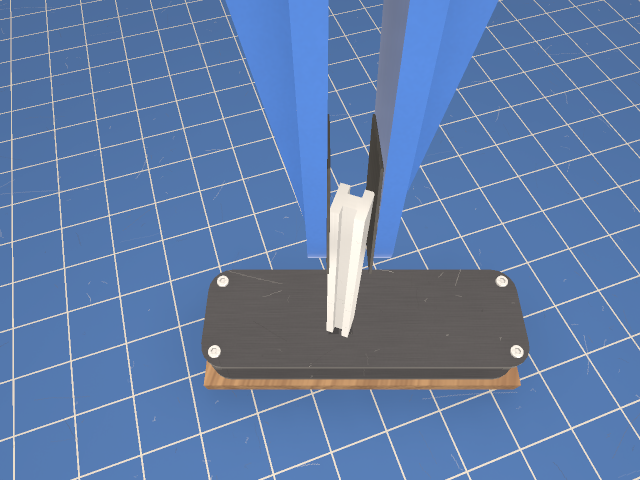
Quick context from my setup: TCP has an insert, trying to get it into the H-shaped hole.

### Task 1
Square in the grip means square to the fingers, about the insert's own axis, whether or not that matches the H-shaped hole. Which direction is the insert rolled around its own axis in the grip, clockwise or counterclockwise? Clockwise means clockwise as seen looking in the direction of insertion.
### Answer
Clockwise
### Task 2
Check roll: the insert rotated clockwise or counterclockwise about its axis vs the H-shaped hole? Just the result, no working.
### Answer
Clockwise
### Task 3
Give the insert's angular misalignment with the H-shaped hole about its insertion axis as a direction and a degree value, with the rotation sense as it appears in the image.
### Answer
clockwise 19 deg
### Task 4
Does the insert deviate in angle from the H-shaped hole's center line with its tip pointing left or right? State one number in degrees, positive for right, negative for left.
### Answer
0
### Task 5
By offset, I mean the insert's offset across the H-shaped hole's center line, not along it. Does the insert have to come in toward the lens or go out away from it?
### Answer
out
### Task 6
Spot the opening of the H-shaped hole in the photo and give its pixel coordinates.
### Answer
[340, 322]
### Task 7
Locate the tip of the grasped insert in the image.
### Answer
[340, 324]
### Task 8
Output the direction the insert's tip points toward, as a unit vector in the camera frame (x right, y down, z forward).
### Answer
[0.00, 0.50, 0.87]
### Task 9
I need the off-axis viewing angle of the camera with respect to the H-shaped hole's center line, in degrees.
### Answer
19
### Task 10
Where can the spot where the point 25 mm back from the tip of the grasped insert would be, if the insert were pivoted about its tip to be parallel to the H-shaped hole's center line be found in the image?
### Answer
[343, 295]
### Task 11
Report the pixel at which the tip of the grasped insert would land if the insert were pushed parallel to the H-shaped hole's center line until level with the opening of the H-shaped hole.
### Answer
[338, 340]
